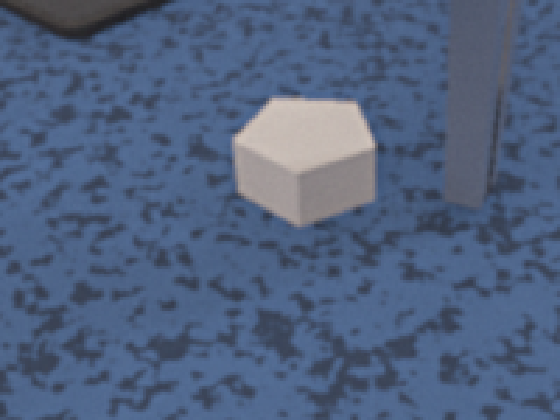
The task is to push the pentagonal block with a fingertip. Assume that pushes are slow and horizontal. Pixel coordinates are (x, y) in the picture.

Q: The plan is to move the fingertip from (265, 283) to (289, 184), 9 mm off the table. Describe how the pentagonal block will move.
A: It slides along with almost no turn.
